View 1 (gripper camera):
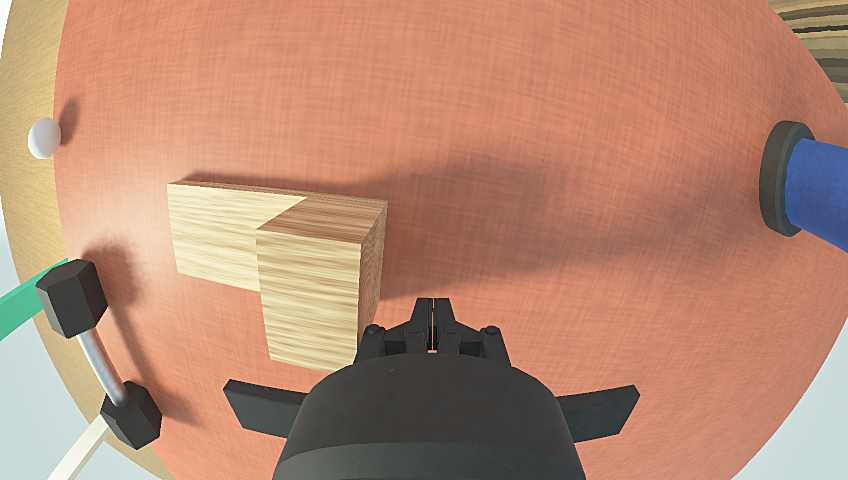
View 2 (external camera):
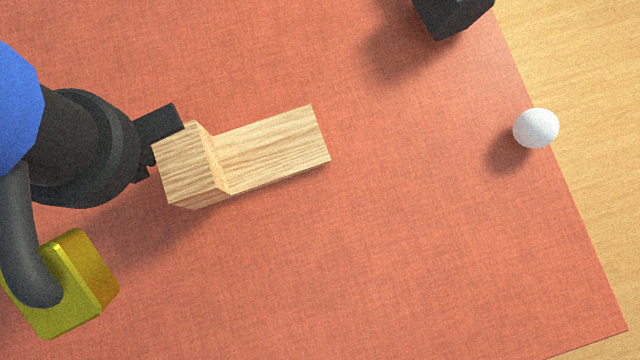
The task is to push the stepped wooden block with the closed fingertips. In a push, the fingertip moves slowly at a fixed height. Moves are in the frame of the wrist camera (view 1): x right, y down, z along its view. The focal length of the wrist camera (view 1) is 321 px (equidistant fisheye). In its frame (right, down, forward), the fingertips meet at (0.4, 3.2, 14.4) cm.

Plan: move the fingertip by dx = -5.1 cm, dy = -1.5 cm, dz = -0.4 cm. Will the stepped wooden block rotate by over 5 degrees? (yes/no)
no

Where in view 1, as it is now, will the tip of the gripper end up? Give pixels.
(320, 275)

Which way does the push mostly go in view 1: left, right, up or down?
left

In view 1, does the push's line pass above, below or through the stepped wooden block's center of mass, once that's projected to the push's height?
Through it

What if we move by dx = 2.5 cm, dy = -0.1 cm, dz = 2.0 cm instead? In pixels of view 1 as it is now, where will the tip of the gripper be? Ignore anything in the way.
(480, 299)

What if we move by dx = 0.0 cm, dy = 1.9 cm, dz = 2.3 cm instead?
(431, 335)
